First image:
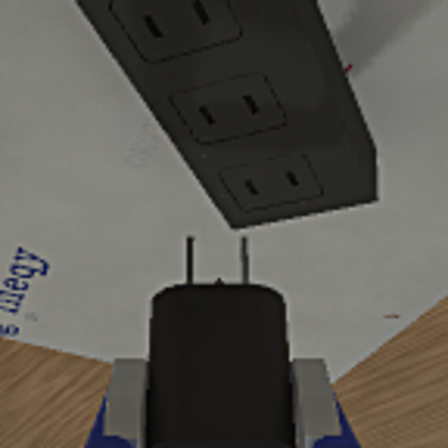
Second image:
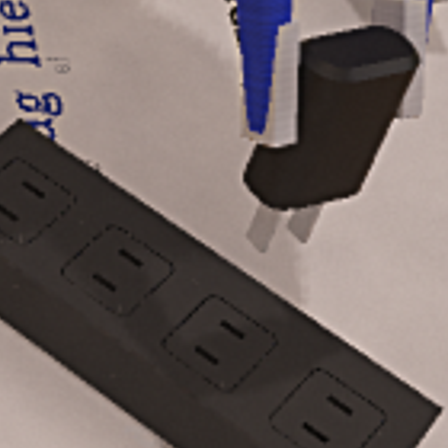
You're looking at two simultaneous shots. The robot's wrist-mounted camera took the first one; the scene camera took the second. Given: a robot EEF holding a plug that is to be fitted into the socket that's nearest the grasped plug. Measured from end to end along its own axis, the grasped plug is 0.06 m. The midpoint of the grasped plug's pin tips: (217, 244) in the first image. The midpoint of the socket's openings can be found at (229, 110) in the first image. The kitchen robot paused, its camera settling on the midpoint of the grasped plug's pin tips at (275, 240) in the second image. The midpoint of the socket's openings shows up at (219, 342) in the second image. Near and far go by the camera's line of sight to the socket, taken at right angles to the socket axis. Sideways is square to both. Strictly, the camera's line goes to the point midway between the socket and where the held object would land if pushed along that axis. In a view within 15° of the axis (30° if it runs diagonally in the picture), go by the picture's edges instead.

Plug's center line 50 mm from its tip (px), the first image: (220, 425)
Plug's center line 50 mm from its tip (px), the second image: (346, 81)
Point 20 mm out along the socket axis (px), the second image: (245, 296)
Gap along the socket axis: 43.1 mm
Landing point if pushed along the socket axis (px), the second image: (218, 344)
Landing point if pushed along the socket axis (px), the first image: (226, 111)
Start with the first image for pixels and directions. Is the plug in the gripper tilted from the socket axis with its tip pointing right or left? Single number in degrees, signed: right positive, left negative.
-4
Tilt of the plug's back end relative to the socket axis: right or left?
Right
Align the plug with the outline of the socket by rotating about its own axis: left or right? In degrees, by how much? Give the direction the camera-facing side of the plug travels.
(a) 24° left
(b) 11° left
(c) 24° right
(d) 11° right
a
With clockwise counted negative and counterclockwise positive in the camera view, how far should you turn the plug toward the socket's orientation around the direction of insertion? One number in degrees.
+24°
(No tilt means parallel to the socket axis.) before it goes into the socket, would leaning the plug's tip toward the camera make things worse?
no
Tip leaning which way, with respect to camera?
Away from the camera.
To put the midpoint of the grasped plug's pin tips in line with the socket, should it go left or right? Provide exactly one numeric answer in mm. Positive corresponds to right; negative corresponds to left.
+0.7
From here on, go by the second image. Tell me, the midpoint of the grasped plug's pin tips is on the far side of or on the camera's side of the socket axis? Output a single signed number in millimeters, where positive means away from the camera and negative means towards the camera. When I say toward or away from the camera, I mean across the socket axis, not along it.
-0.8
